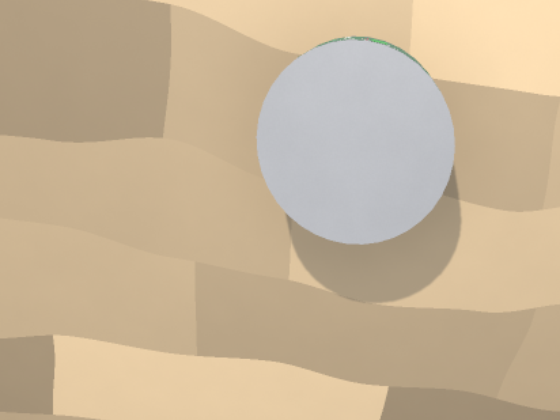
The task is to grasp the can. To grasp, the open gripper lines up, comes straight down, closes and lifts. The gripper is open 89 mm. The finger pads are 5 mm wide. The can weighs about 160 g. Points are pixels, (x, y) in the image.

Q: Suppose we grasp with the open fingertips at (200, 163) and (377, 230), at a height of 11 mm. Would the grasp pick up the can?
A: No
